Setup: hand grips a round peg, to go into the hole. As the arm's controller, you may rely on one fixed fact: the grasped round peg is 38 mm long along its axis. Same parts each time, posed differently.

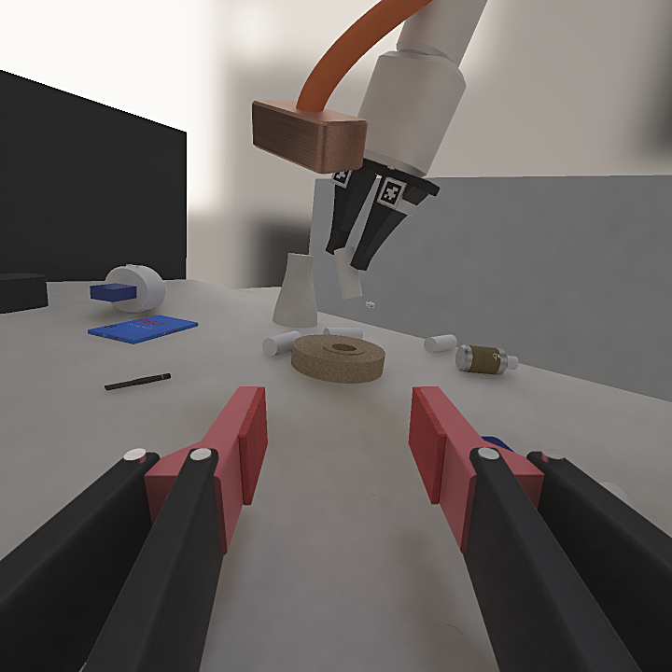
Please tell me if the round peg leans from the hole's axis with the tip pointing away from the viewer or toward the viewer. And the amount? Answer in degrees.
Toward, 8°
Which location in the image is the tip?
[352, 297]
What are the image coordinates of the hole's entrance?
[343, 347]
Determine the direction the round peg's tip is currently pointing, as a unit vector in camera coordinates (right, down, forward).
[0.18, 0.98, 0.09]

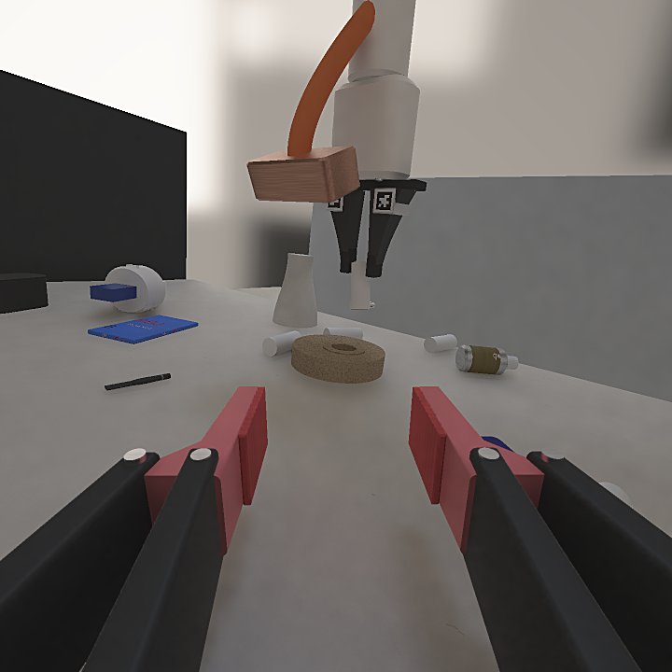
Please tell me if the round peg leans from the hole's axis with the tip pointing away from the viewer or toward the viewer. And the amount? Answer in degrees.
Toward, 14°
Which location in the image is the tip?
[360, 309]
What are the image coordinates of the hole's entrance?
[343, 347]
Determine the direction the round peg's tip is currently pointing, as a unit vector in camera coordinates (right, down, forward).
[-0.02, 1.00, 0.01]

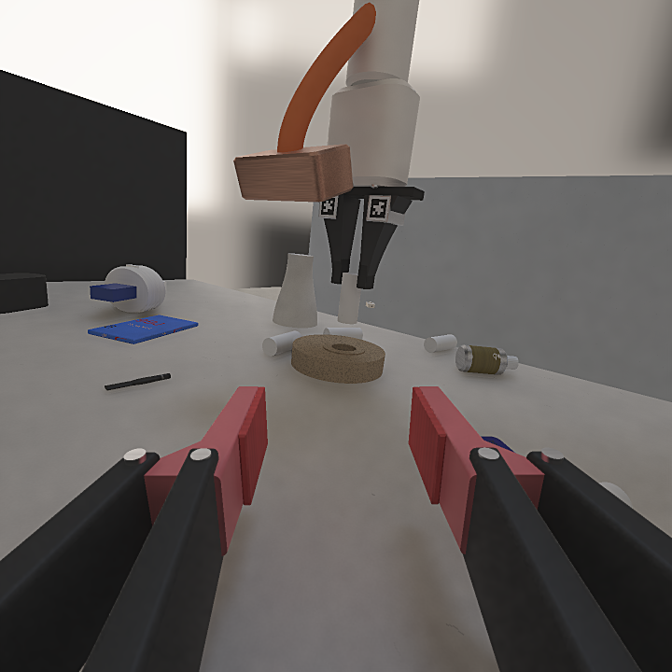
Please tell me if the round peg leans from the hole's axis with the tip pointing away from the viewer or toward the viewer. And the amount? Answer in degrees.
0°
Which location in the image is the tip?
[347, 321]
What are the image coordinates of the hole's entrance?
[343, 347]
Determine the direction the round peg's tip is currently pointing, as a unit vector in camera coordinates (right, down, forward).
[-0.11, 0.96, 0.25]

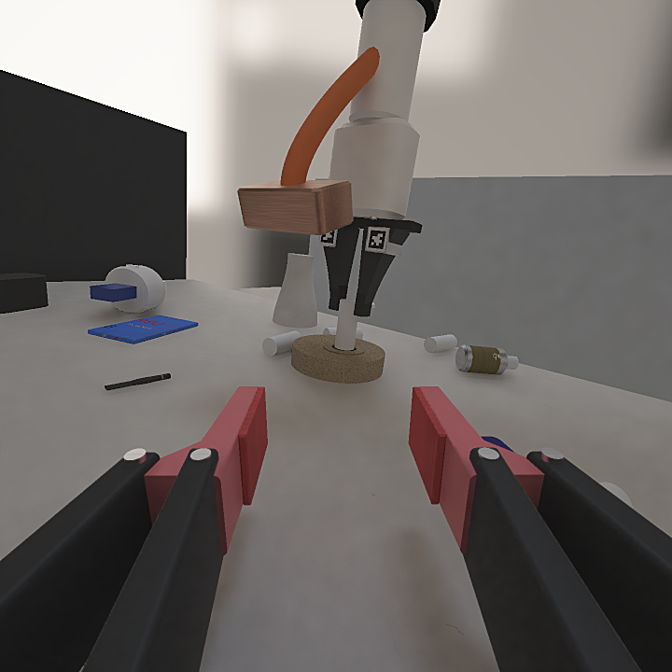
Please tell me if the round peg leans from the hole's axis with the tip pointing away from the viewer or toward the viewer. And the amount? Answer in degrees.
0°
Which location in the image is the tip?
[344, 347]
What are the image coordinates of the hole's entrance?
[343, 347]
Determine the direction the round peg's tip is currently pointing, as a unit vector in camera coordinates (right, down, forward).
[-0.11, 0.96, 0.25]

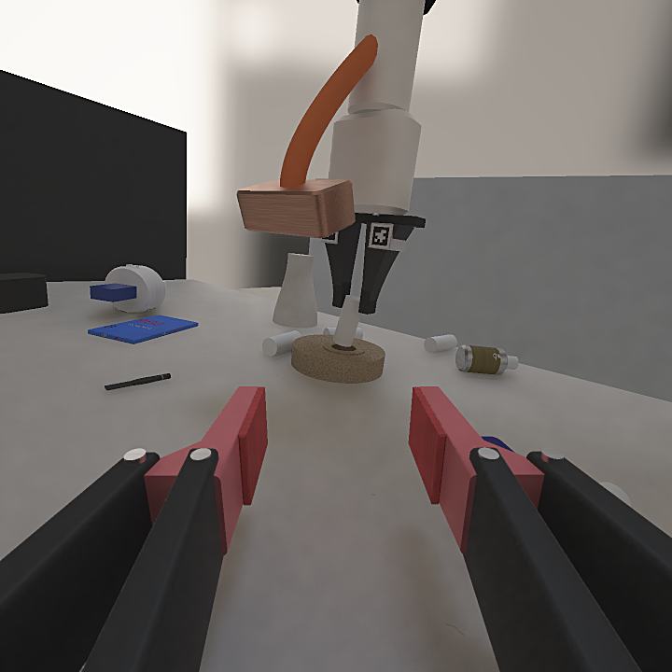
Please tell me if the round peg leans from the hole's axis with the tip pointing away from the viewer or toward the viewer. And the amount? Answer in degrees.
Away, 4°
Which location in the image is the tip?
[342, 342]
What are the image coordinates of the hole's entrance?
[343, 347]
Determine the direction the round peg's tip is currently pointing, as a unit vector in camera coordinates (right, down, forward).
[-0.27, 0.91, 0.31]

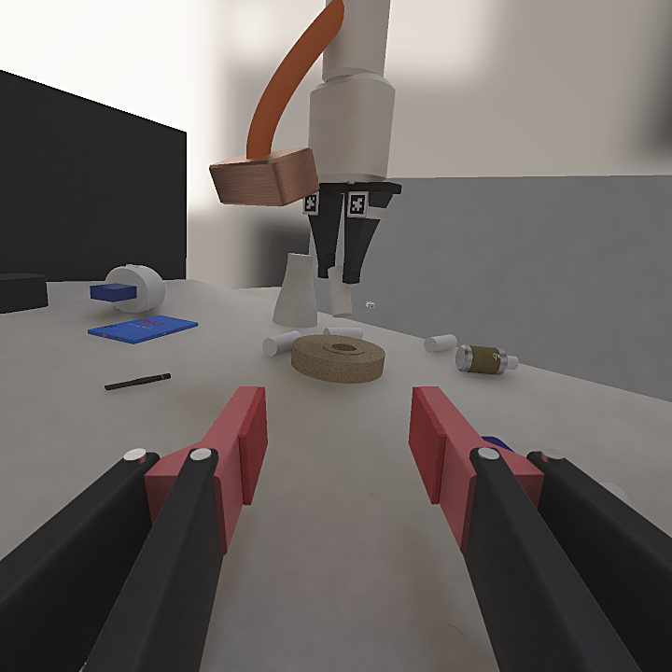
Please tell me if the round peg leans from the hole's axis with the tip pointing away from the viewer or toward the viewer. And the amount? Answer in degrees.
Toward, 23°
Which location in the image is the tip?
[342, 315]
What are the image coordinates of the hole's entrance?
[343, 347]
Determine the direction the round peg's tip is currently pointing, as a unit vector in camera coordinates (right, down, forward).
[0.10, 0.98, -0.15]

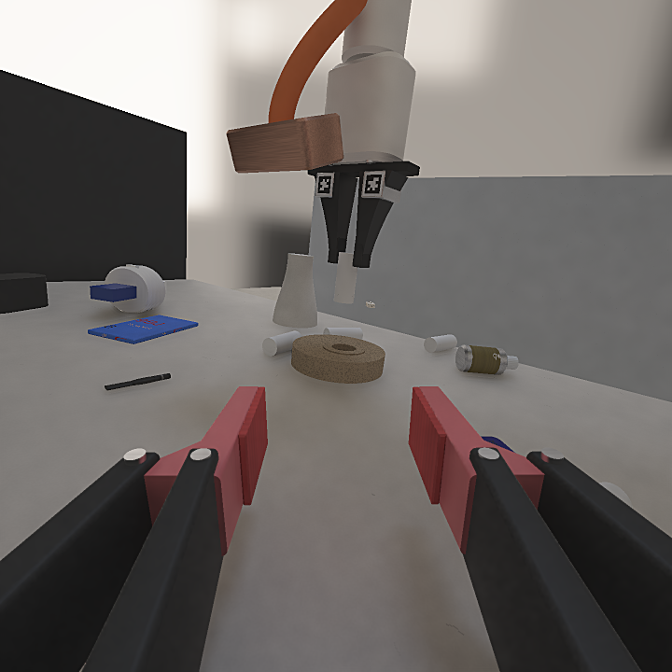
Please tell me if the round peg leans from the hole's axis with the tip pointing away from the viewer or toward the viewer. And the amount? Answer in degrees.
0°
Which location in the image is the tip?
[343, 301]
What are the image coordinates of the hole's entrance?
[343, 347]
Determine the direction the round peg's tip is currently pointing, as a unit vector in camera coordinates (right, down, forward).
[-0.11, 0.96, 0.25]

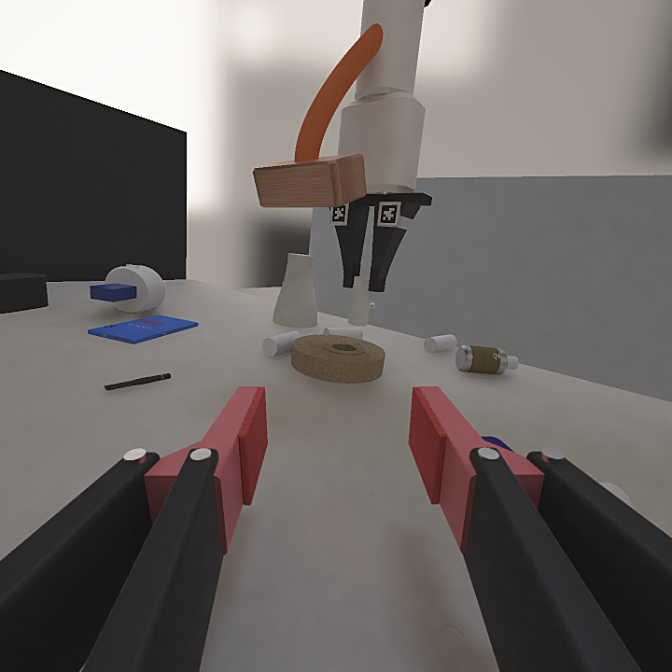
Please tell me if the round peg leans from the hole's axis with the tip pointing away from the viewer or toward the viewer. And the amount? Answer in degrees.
Away, 2°
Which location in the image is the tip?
[357, 323]
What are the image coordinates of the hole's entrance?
[343, 347]
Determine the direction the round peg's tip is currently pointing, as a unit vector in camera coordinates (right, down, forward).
[-0.13, 0.95, 0.28]
